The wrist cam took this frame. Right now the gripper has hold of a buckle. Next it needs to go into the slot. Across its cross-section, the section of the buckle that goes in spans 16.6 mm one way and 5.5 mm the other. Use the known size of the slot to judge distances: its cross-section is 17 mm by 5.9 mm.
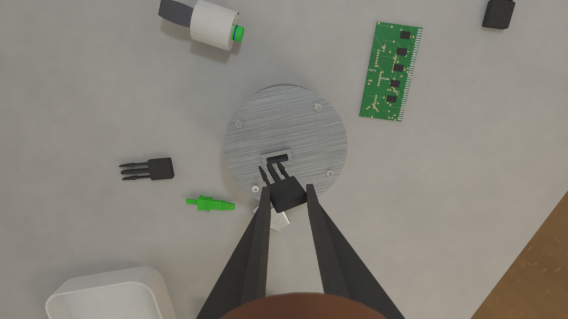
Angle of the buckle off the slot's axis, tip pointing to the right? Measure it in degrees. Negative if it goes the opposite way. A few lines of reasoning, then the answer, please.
Tip at [269, 166]
30 mm back along its center line: [281, 186]
If it were straight, that would be at [267, 179]
The difference has a component of 15.0 px to the right
At about 1.58 px/mm, that's 15.0 / 1.58 = 9.5 mm
Its rear end leans asin(9.5 / 30) = 18° that way, so its tip points to the left
Answer: -18
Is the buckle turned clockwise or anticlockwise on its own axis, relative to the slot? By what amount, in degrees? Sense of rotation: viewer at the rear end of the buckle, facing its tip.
Anticlockwise, 3 deg
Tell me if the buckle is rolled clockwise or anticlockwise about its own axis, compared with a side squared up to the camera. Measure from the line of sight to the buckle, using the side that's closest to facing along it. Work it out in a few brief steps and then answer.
Across its tip, its midline runs from [259, 169] to [278, 162]
Square to the camera, that would run from [260, 171] to [277, 160]
So it's rolled about 13° clockwise
Answer: Clockwise
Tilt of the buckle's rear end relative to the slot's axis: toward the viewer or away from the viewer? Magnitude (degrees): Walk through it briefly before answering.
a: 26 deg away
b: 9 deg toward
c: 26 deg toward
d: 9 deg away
Tip at [269, 166]
30 mm back along its center line: [281, 186]
If it were straight, that would be at [267, 179]
The difference has a component of 7.0 px away from the viewer
At about 1.49 px/mm, that's 7.0 / 1.49 = 4.7 mm
Its rear end leans asin(4.7 / 30) = 9° that way, so its tip points toward the viewer
Answer: d
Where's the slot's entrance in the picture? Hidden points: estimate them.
[277, 159]
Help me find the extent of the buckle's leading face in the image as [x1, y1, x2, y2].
[258, 159, 279, 172]
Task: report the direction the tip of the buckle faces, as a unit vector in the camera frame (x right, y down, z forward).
[-0.31, -0.42, 0.85]
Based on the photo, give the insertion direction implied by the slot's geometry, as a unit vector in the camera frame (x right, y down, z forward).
[-0.01, -0.26, 0.96]
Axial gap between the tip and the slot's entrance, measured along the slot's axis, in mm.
Can't tell exactly from this far: about 2 to 27 mm. A closer look would settle it.
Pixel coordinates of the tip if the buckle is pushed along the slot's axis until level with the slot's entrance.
[269, 159]
